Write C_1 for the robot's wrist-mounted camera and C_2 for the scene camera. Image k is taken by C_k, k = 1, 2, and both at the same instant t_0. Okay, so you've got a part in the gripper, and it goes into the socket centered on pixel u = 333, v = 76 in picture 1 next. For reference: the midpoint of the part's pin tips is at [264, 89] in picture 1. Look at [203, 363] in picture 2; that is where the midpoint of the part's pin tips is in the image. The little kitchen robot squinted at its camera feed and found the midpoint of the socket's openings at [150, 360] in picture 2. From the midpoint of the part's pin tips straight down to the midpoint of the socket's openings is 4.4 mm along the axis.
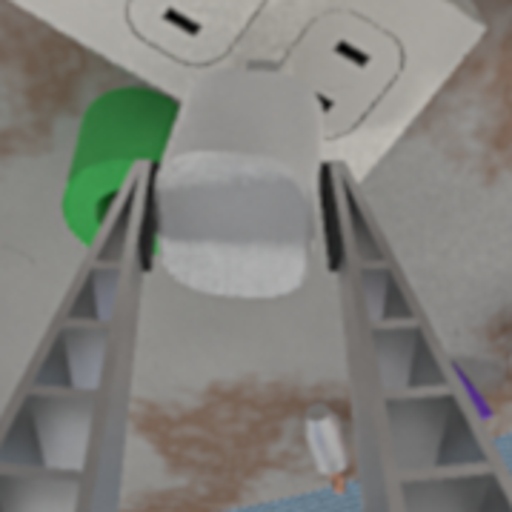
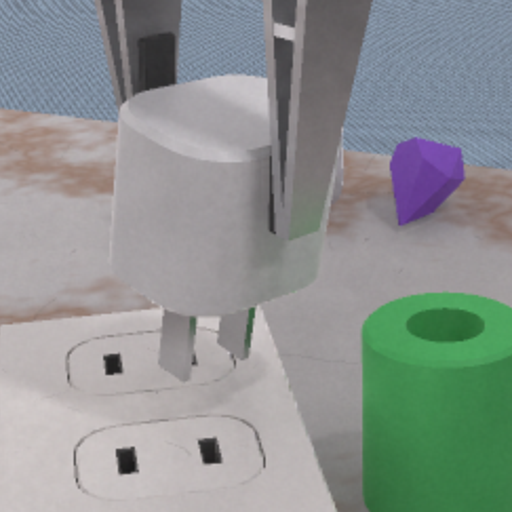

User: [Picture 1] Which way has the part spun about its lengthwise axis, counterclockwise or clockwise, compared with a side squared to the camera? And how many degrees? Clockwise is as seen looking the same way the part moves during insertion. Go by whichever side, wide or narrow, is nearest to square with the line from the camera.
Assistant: counterclockwise, 9°

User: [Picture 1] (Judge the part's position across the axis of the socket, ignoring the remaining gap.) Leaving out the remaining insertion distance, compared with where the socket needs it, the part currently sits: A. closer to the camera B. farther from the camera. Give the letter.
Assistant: A

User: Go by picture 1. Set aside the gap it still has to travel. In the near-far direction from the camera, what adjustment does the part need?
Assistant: Move it farther from the camera.

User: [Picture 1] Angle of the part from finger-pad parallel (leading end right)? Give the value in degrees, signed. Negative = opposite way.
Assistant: 8

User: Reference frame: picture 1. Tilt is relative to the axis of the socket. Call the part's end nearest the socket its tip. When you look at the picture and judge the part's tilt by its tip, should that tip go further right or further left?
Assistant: The tip should go further left.

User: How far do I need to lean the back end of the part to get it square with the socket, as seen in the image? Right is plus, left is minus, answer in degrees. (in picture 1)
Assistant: 11°

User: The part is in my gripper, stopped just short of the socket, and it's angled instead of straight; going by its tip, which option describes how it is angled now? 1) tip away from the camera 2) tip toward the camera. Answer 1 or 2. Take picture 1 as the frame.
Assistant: 2

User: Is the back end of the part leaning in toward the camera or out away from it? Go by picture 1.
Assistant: away

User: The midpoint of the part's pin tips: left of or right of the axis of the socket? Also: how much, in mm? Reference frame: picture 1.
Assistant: left, 14.3 mm

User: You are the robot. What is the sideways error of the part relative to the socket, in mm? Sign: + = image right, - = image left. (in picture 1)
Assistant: -14.3 mm

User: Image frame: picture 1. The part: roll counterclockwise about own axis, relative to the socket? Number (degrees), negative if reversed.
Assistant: 34
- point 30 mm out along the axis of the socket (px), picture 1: [355, 157]
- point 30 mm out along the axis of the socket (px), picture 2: [133, 192]
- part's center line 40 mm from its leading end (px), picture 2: [231, 131]
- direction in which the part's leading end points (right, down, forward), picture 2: [-0.12, 0.80, 0.59]
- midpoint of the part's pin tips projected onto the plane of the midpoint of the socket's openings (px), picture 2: [205, 387]
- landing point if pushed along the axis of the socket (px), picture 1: [263, 78]

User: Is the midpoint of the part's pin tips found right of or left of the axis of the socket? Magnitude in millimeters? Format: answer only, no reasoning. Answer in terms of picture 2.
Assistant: right, 8.9 mm

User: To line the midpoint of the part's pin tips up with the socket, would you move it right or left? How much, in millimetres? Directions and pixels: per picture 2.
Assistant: left, 8.9 mm
